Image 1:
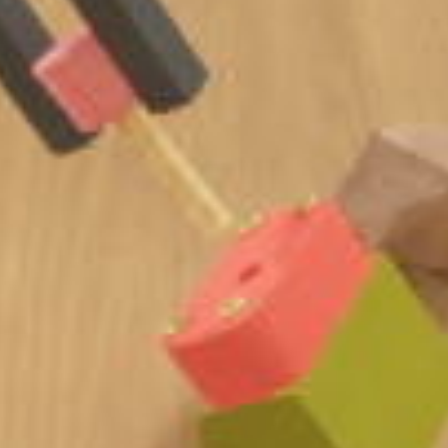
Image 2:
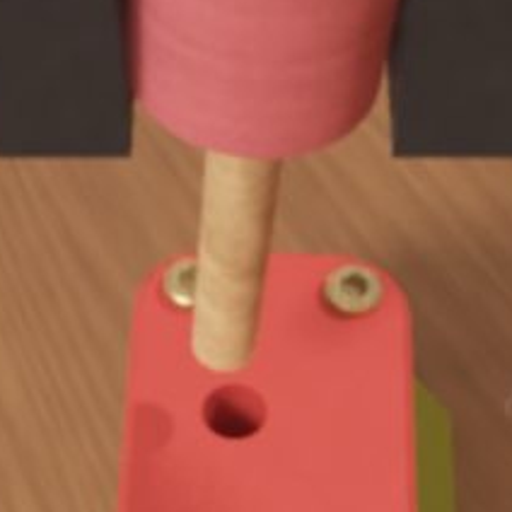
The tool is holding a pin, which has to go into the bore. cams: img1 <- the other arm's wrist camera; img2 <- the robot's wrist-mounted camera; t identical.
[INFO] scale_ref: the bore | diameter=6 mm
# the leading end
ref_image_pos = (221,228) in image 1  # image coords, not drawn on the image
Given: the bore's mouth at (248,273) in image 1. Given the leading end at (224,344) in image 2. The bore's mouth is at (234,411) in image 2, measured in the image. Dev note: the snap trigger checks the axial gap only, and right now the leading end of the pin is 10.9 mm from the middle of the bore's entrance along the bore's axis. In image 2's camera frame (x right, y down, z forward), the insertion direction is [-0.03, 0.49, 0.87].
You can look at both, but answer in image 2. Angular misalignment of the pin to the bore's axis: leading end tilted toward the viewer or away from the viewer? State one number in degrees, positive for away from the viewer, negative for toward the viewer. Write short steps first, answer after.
Leading end at (224,344)
30 mm back along its center line: (252,79)
If it were straight, that would be at (231,85)
The difference has a component of 7.6 px away from the viewer
At about 11.16 px/mm, that's 7.6 / 11.16 = 0.7 mm
Its back end leans asin(0.7 / 30) = 1° that way, so its leading end points toward the viewer
Answer: -1
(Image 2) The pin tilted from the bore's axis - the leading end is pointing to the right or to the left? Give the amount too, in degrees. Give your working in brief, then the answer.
Leading end at (224,344)
30 mm back along its center line: (252,79)
If it were straight, that would be at (231,85)
The difference has a component of 21.2 px to the right
At about 15.09 px/mm, that's 21.2 / 15.09 = 1.4 mm
Its back end leans asin(1.4 / 30) = 3° that way, so its leading end points to the left
Answer: Left, 3 degrees
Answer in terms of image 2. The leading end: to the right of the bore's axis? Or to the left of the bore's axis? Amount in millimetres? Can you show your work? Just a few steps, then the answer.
Leading end at (224,344), bore at (234,411)
Gap along the axis ≈ 10.9 mm
Pushed straight in, it lands at (222,414)
Its miss has a component of 11.6 px to the left
Scale that way ≈ 11.09 px/mm
Offset = 11.6 / 11.09 = 1.0 mm
Answer: Left, 1.0 mm
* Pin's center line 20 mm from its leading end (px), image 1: (156,149)
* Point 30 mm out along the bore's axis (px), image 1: (159,152)
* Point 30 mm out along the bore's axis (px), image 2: (242,191)
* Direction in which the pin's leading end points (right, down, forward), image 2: [-0.08, 0.51, 0.86]
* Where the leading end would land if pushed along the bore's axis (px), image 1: (253,271)
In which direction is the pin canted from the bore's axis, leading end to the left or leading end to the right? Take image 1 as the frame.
Right
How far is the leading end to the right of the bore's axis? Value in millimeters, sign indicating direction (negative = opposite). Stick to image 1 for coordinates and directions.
1.0
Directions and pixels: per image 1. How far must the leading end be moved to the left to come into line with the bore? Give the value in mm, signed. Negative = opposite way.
1.0
